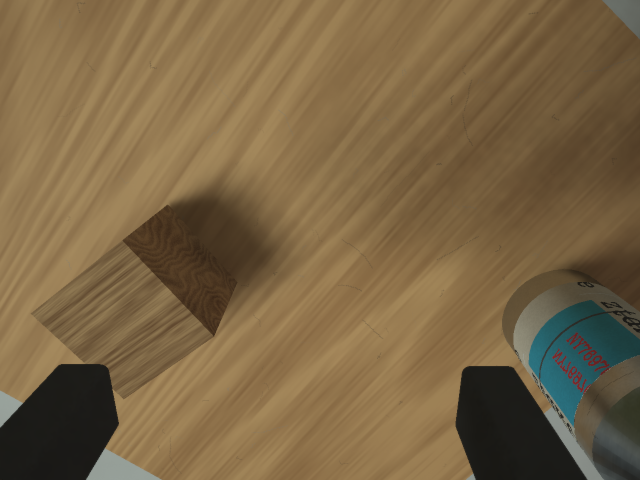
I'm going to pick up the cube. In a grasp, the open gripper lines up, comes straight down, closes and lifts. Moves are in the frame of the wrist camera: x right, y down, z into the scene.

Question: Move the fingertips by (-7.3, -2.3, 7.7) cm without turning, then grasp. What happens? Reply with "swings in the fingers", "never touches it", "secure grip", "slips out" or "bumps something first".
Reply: secure grip
